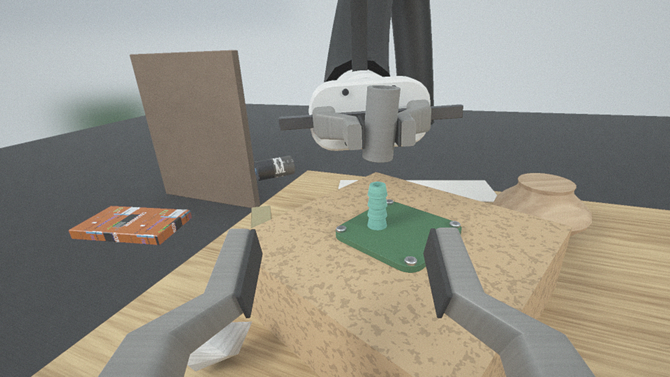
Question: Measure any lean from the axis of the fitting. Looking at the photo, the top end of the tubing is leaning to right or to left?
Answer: right

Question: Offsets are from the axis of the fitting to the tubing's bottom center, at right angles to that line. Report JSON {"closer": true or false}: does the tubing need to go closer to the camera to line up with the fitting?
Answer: {"closer": true}

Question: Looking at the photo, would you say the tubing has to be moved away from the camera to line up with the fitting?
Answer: No

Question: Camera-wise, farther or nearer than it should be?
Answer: Farther
